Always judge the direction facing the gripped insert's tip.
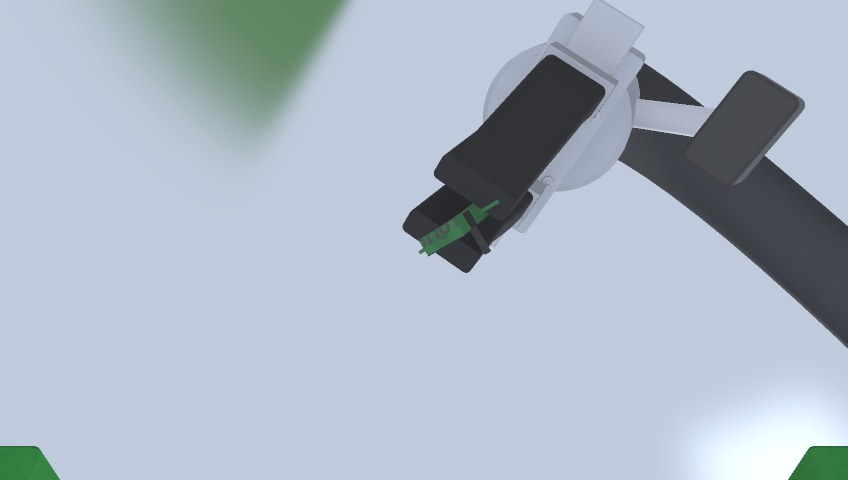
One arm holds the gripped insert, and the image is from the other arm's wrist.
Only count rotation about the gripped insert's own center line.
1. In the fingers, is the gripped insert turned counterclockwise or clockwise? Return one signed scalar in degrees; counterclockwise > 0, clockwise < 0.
-25
